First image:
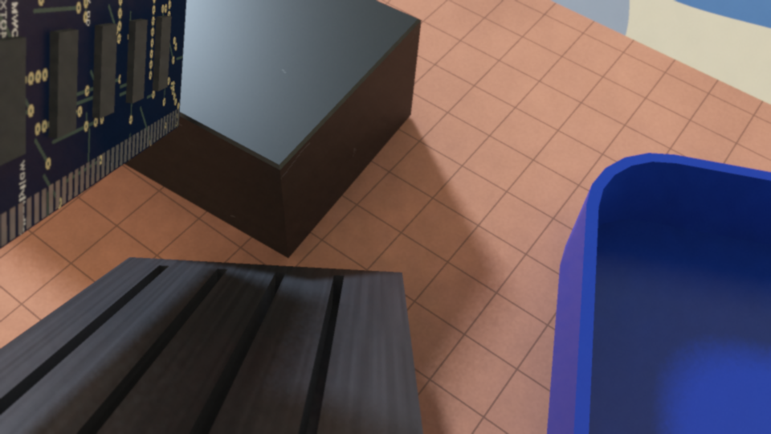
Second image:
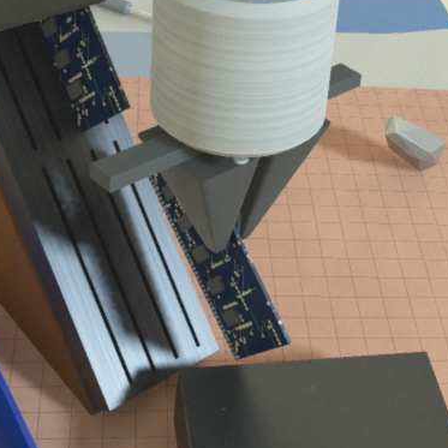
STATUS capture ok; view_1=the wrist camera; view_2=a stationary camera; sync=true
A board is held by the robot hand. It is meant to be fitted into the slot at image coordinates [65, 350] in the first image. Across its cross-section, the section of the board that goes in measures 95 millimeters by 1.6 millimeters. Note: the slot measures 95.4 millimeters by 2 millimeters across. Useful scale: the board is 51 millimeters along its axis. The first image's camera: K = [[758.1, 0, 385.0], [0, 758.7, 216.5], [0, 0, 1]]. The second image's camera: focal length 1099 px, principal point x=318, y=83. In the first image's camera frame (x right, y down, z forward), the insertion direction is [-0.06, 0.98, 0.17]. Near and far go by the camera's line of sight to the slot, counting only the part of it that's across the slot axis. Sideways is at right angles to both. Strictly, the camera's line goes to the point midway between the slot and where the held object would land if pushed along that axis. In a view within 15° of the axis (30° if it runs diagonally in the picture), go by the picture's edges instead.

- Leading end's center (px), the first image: x=85, y=187
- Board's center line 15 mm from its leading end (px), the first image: x=88, y=79
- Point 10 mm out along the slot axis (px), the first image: x=64, y=278
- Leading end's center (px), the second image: x=186, y=254
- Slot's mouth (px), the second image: x=156, y=243
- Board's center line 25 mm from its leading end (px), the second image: x=208, y=242
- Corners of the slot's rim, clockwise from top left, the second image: x=114, y=145, x=118, y=144, x=198, y=341, x=195, y=343
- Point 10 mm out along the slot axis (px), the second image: x=167, y=240
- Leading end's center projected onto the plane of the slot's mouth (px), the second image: x=163, y=260
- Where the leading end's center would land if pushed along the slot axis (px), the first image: x=86, y=331

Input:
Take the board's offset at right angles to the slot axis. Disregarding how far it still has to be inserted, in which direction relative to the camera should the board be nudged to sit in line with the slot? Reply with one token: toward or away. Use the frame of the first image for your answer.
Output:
toward

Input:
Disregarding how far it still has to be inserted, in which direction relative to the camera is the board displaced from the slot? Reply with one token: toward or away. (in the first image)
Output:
away

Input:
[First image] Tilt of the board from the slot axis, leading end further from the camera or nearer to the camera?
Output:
Further

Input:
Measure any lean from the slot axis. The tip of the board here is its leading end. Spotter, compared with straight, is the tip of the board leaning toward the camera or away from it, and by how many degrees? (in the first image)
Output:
Away from the camera, 8°

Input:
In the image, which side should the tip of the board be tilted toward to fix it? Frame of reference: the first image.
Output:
Right

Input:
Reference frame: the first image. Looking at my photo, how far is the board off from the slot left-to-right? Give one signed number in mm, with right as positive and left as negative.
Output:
+2.7 mm

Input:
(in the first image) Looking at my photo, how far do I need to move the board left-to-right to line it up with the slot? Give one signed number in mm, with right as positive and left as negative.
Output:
-2.7 mm
